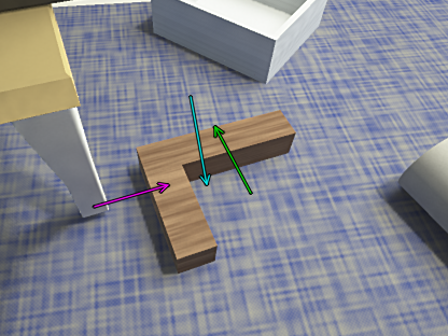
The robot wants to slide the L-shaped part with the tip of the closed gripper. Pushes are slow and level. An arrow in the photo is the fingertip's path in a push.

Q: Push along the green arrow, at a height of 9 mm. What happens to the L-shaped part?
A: It slides, and turns counterclockwise by about 25° (seen from above).

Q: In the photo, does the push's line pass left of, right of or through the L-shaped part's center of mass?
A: Right of it

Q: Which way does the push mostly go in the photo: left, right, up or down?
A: up
